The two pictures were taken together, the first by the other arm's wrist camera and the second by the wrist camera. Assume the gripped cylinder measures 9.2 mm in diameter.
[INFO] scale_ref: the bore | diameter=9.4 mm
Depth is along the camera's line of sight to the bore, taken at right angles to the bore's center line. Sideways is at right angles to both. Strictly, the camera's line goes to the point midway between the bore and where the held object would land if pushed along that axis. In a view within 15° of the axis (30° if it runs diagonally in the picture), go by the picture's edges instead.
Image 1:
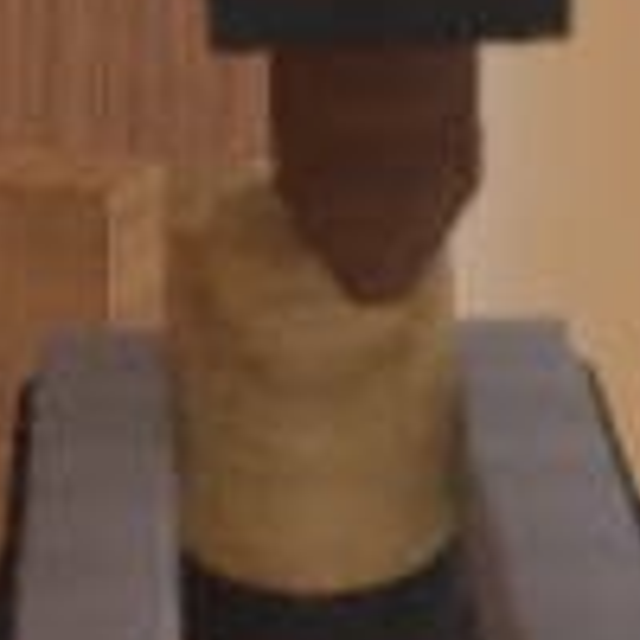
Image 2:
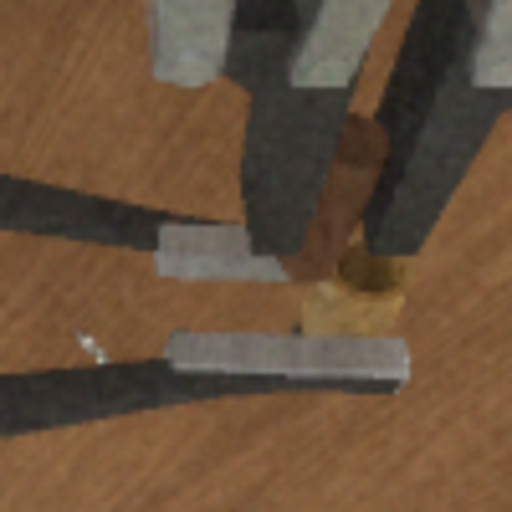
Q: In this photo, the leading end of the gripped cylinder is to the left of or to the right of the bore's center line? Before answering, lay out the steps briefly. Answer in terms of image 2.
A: Leading end at [298, 277], bore at [368, 264]
Gap along the axis ≈ 0.2 mm
Pushed straight in, it lands at [298, 278]
Its miss has a component of 59.7 px left
Scale that way ≈ 6.87 px/mm
Offset = 59.7 / 6.87 = 8.7 mm
Answer: Left

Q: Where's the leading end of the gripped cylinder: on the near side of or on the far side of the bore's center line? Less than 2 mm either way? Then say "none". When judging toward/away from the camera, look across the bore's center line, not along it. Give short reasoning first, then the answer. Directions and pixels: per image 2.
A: Image 2: leading end at [298, 277], bore at [368, 264]
Image 1: leading end at [378, 295], bore at [307, 200]
Let g be the gap along the axis, d the offset away from image 2's camera, and s the offset to the right in image 2
s ≈ -8.7 mm
In image 2 it looks -5.9 mm out along the axis: 0.61 g + 0.79 d + 0.03 s = -5.9
In image 1 it looks -4.2 mm out along the axis: 0.92 g + 0.16 d + 0.37 s = -4.2
Solving: g = 0.2 mm, d = -7.3 mm
Answer: Near side
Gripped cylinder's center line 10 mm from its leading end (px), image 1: [374, 81]
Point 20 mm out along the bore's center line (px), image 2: [404, 183]
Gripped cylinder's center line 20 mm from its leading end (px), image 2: [331, 197]
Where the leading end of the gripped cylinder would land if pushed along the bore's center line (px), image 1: [378, 299]

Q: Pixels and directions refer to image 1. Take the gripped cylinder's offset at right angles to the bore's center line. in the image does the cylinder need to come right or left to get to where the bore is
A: left

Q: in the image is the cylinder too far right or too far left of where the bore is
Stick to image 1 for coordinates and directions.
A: too far right
